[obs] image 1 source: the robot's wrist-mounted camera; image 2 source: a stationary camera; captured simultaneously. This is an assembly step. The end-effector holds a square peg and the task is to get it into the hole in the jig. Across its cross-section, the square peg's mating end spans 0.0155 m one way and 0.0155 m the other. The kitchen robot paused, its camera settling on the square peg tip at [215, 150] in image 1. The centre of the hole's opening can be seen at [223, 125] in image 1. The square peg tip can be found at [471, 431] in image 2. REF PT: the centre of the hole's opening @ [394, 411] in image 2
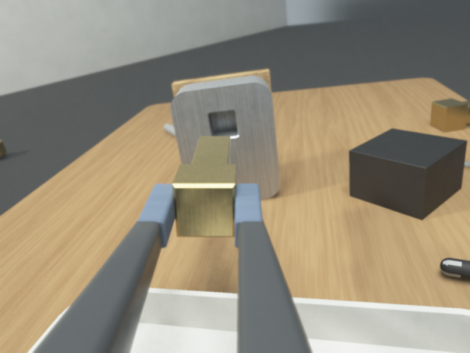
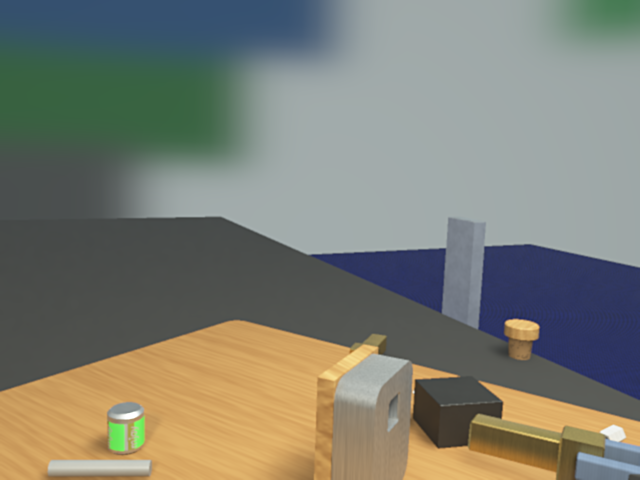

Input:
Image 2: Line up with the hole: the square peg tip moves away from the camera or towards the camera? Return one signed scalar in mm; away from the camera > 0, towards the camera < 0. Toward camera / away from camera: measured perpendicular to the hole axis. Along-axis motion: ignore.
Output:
2.0
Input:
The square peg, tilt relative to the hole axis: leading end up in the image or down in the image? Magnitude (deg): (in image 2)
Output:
0°
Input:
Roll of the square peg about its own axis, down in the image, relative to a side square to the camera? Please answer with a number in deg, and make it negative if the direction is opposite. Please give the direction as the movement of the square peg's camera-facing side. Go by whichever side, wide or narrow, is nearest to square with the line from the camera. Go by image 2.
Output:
19
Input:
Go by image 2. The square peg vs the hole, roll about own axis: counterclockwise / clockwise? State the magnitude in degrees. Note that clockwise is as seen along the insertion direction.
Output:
clockwise, 7°
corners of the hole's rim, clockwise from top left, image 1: [207, 113], [234, 110], [238, 136], [211, 139]
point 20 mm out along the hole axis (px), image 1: [221, 135]
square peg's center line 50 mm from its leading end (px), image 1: [207, 196]
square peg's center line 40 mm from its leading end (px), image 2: [552, 450]
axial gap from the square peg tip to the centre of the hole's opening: 44.2 mm
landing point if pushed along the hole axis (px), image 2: [392, 412]
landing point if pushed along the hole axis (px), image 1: [219, 124]
